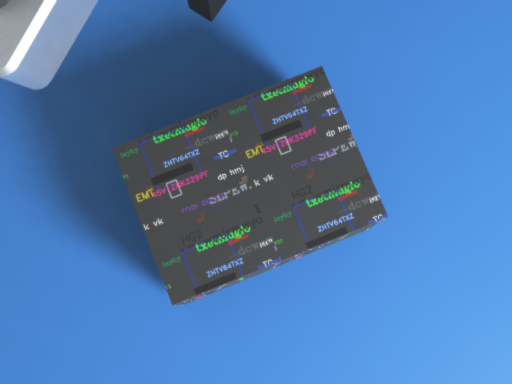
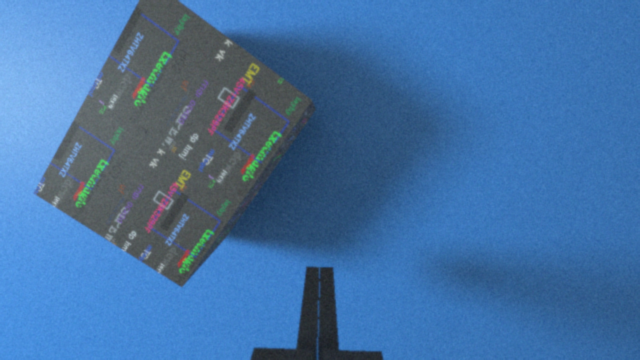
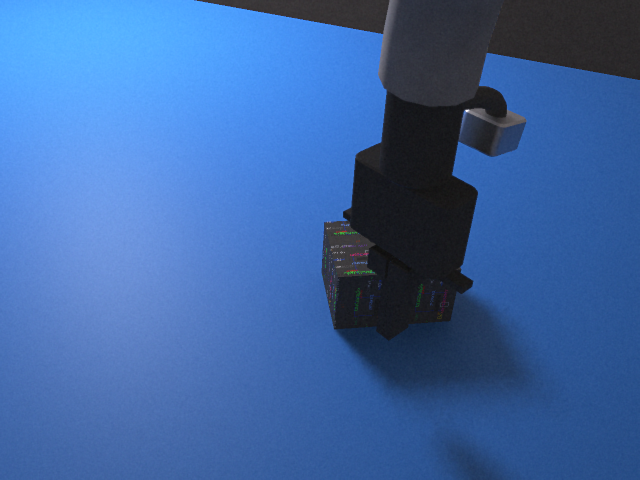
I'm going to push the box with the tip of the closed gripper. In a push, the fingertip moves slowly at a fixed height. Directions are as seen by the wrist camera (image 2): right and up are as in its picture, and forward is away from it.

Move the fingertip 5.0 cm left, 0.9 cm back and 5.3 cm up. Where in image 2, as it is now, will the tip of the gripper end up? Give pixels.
[205, 174]

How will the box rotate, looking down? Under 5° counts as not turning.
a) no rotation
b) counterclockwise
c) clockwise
a

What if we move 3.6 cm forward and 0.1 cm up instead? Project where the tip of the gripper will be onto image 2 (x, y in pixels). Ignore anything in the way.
[318, 262]

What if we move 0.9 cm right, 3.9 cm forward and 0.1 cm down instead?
[334, 264]

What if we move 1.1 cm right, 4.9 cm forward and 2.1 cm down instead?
[336, 290]

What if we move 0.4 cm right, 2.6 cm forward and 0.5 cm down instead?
[327, 279]

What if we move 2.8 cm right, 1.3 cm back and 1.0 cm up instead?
[384, 273]
